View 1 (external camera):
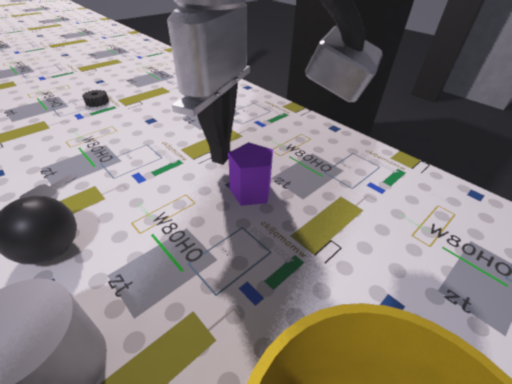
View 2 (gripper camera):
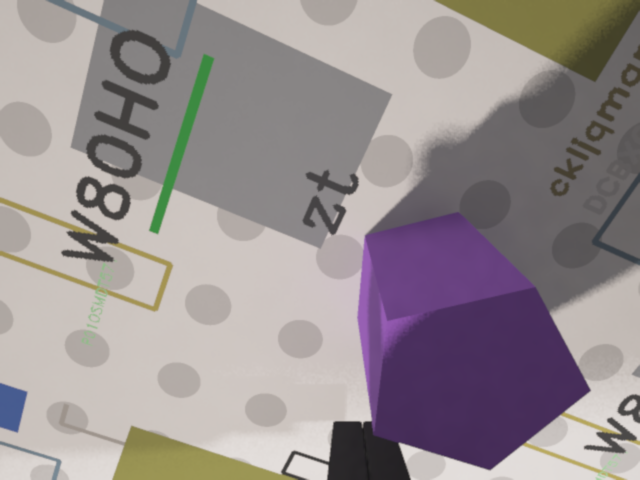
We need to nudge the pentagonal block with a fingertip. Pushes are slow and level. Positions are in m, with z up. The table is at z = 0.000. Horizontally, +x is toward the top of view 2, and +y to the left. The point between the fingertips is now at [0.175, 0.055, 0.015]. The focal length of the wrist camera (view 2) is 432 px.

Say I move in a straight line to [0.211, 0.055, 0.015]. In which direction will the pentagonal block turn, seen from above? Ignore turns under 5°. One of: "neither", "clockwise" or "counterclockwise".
clockwise

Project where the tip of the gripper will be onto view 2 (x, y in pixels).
[367, 327]

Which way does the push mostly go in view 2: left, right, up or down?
up
